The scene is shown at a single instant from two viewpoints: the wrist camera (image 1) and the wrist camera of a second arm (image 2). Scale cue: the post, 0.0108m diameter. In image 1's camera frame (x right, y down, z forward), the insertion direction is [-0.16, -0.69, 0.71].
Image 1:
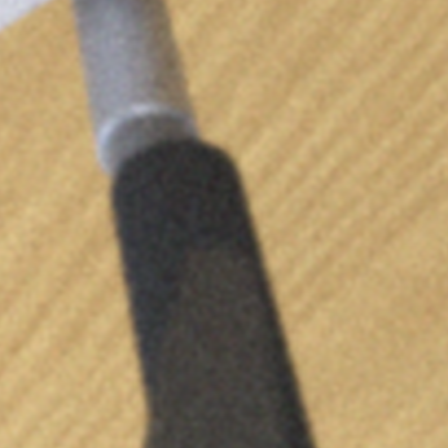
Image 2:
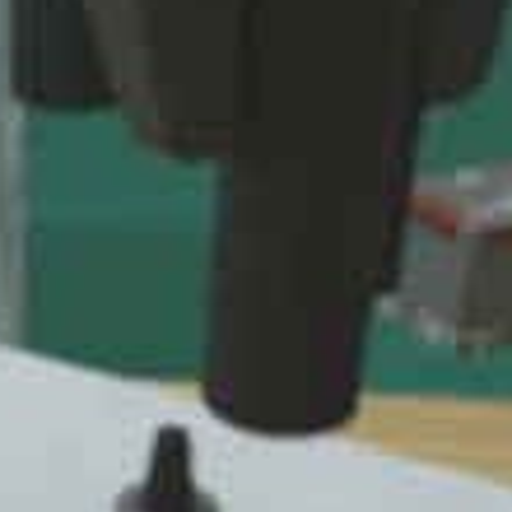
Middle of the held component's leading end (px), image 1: (175, 187)
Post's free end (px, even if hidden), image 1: (174, 263)
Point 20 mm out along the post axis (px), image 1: (203, 399)
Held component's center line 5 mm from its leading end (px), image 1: (182, 219)
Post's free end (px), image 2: (172, 433)
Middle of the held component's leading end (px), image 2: (279, 400)
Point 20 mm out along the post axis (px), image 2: (187, 230)
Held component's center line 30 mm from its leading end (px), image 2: (309, 90)
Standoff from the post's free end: 0.3 mm
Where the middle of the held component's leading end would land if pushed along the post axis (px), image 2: (278, 403)
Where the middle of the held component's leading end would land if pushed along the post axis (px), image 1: (174, 185)
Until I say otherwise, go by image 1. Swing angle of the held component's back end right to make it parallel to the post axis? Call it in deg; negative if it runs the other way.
0
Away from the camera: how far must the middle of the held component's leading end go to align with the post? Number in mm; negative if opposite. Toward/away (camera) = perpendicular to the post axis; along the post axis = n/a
11.4
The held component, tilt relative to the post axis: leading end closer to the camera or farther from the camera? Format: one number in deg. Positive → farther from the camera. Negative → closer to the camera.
-1
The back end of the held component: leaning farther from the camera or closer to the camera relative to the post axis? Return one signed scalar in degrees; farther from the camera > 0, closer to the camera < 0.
1
